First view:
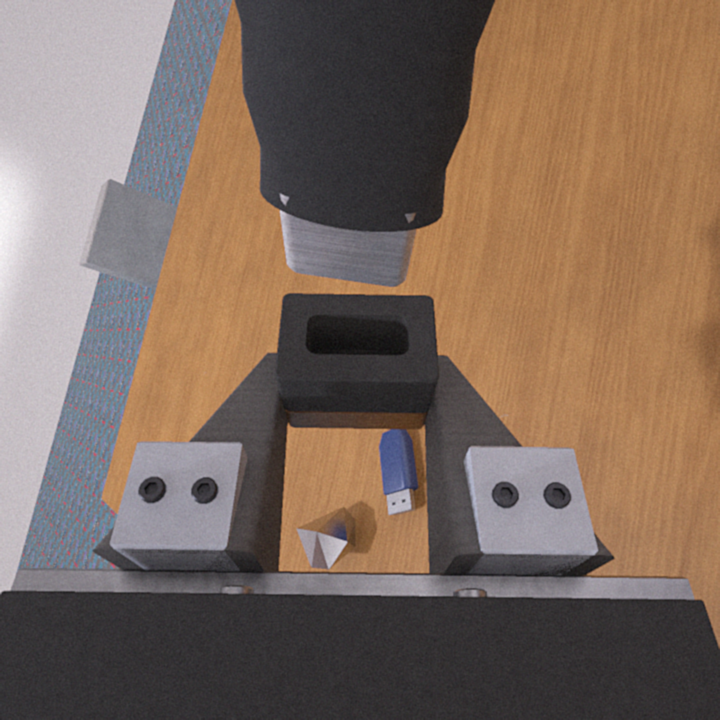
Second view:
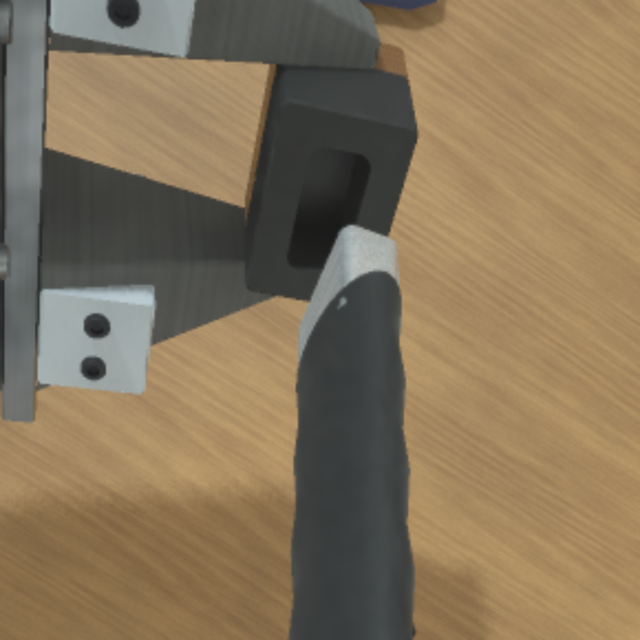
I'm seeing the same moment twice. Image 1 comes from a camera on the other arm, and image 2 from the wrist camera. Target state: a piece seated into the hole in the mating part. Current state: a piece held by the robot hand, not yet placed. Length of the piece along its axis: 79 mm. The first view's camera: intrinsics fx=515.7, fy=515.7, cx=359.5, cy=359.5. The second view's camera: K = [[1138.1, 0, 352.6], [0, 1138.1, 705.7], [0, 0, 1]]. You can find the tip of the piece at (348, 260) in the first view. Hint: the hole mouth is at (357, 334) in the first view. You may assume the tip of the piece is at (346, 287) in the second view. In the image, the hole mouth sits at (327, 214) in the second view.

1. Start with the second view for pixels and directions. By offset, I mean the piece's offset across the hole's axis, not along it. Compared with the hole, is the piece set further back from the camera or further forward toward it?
Further forward
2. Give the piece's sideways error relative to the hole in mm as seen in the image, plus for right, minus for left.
+1.8 mm
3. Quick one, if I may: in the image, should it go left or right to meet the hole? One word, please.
left
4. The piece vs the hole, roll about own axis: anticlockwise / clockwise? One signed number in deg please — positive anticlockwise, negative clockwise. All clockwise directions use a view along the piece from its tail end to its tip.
-7.7
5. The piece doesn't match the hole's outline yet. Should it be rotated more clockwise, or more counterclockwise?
It should be rotated more counterclockwise.
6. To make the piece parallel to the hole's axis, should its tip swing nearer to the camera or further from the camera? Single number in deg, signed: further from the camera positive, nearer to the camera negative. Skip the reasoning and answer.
1.0
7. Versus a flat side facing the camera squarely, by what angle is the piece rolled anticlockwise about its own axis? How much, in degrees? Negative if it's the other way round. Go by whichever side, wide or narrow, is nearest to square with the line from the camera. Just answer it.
-21.9
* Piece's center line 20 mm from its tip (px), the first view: (352, 159)
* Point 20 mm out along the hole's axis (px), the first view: (358, 265)
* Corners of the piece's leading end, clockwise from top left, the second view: (344, 221), (399, 241), (348, 346), (297, 329)
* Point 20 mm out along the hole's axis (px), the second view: (334, 297)
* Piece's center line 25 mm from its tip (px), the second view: (347, 413)
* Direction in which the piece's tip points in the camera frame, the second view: [-0.01, -0.82, 0.57]
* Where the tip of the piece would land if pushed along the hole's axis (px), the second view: (339, 206)
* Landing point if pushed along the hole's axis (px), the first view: (349, 328)
